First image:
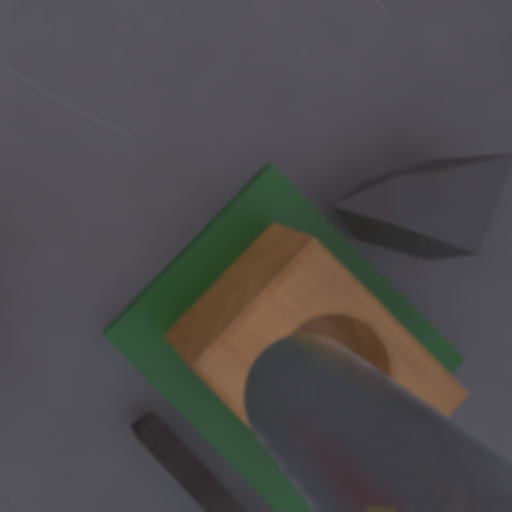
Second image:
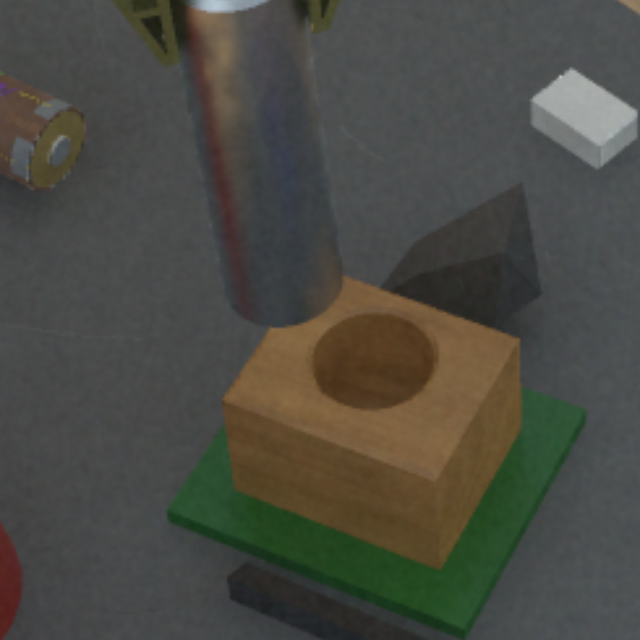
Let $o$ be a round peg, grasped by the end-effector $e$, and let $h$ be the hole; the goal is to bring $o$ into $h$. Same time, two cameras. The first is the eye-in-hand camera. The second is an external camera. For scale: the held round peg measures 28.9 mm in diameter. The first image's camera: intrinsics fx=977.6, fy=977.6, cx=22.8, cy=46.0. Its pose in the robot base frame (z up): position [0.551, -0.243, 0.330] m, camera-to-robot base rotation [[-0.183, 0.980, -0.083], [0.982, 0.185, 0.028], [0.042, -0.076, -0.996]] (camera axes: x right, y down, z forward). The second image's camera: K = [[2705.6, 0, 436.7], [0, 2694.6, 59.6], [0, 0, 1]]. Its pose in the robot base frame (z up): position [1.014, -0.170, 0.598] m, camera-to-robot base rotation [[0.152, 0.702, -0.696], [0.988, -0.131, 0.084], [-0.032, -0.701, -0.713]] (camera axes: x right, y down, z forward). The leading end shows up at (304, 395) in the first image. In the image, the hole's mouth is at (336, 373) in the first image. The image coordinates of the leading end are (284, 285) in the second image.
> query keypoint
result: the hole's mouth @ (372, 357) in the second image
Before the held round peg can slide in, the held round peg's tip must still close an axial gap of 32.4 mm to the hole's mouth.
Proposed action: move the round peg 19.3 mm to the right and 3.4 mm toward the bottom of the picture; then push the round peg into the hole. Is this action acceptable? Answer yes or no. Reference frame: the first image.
No. Swing the round peg's tail end 2 degrees to the right, pivoting on its leading end. Then make that move, and push it straight in.
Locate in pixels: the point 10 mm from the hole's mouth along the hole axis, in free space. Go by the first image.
(350, 383)
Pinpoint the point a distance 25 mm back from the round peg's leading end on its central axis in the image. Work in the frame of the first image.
(340, 429)
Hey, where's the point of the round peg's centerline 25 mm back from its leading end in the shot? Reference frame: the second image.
(272, 216)
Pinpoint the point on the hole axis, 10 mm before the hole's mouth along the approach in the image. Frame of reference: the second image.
(370, 331)
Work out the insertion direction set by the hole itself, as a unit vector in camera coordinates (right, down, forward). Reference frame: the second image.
[0.03, 0.70, 0.71]
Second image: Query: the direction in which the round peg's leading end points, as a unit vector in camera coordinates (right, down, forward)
[0.07, 0.69, 0.72]
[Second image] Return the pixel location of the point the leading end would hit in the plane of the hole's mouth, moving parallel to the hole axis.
(293, 368)
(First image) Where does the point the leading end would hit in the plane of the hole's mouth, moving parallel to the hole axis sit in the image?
(263, 361)
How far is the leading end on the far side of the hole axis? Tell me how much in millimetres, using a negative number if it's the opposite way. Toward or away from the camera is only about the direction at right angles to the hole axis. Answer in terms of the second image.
-1.2
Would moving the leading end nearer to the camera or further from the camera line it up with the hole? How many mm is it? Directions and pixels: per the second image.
1.2 mm further
